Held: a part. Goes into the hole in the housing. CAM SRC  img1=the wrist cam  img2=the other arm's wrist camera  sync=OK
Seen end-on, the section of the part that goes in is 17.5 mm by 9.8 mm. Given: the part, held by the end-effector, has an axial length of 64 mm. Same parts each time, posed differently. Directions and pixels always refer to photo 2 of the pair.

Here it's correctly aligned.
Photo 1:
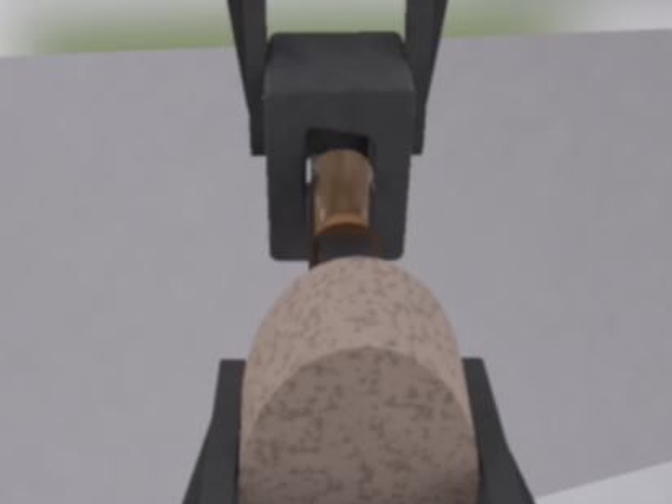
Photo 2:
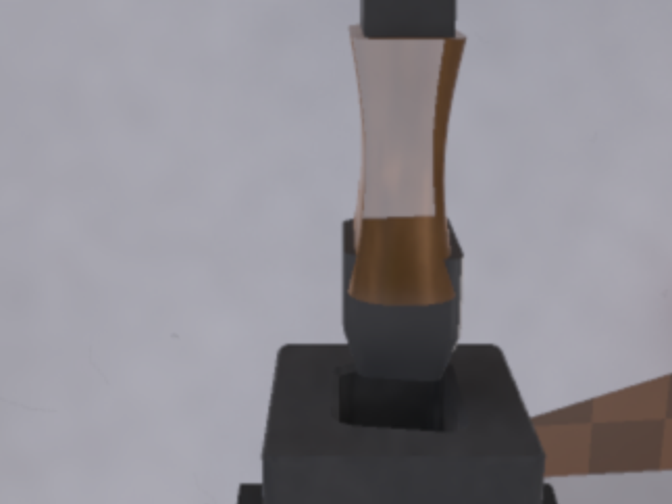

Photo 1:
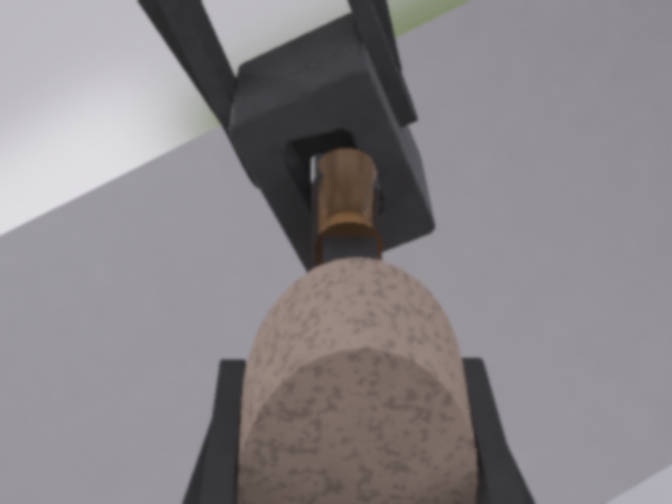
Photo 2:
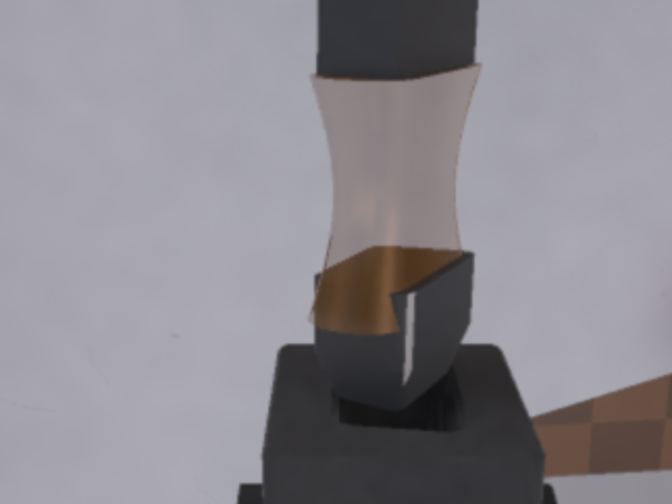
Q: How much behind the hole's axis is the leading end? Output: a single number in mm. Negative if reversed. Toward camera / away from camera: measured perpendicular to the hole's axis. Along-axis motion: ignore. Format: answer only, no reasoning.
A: 2

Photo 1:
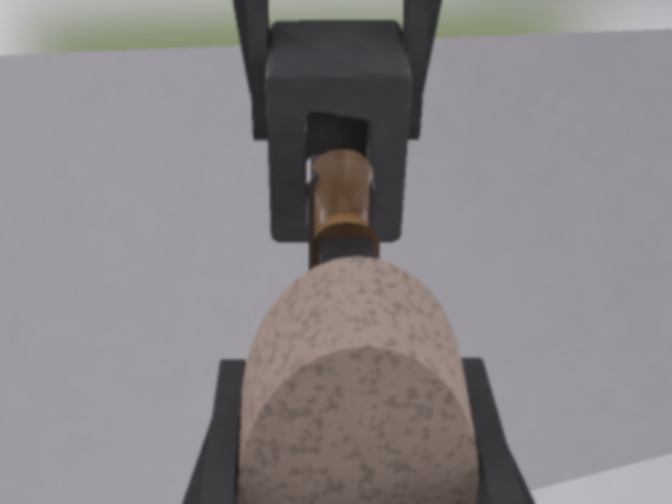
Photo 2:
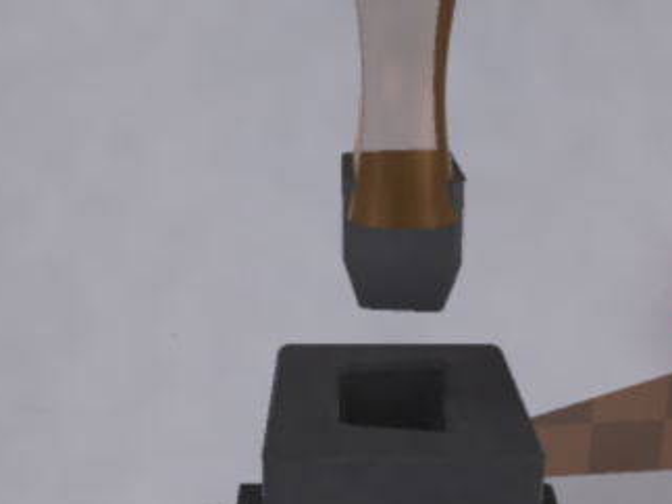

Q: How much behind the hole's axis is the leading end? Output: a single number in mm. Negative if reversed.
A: 0

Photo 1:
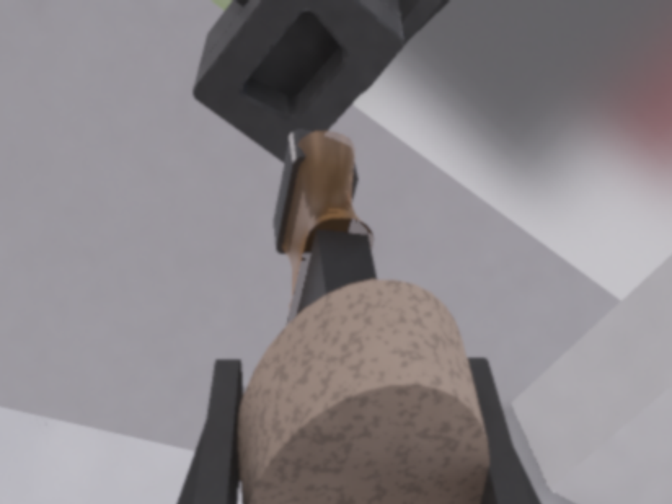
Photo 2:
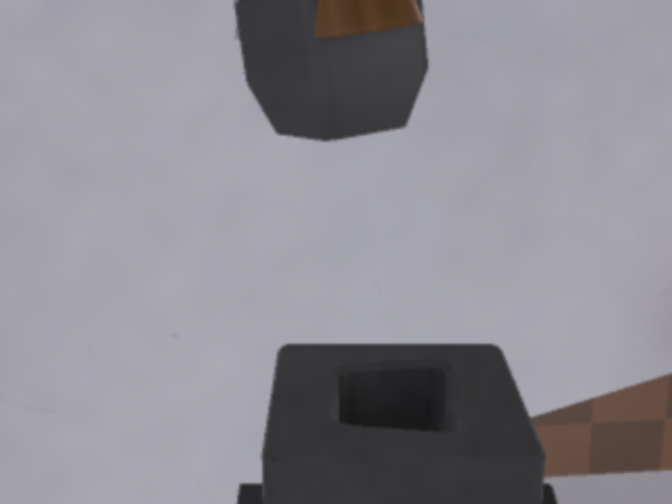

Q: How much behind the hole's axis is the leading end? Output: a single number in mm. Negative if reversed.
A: 2
